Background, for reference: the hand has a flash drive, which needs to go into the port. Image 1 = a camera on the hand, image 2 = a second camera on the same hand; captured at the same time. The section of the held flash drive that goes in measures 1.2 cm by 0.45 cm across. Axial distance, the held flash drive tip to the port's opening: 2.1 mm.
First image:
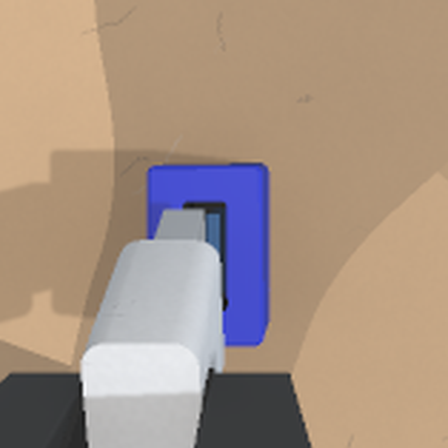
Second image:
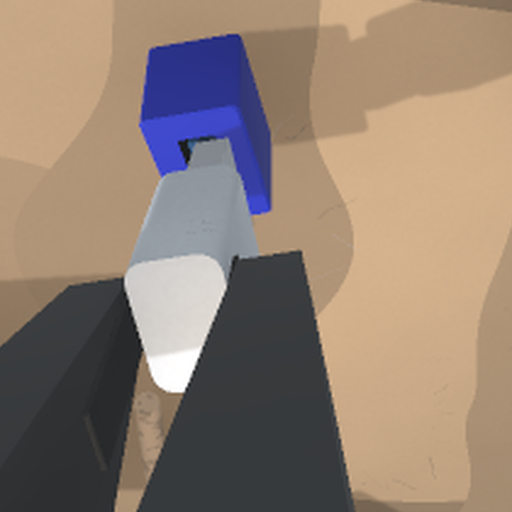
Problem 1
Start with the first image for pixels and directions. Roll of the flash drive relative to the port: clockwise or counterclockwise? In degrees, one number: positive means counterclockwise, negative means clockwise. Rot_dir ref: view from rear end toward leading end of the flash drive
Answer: -0.2
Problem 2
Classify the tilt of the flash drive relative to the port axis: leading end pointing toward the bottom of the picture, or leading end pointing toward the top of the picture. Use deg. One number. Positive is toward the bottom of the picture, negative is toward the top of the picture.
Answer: -20.3
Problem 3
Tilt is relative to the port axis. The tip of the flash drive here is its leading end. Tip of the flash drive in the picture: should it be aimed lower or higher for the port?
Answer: lower
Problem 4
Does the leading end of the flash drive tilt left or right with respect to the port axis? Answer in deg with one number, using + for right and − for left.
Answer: 0.0
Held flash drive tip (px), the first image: (186, 257)
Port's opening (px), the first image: (204, 256)
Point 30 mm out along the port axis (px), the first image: (169, 288)
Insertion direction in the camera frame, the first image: [0.00, -0.05, 1.00]
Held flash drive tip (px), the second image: (221, 180)
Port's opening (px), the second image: (208, 170)
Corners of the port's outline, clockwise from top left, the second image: (177, 140), (215, 134), (238, 199), (202, 204)
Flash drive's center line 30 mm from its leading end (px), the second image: (190, 310)
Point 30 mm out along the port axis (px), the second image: (199, 365)
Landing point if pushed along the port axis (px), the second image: (222, 169)
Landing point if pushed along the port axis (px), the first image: (188, 255)
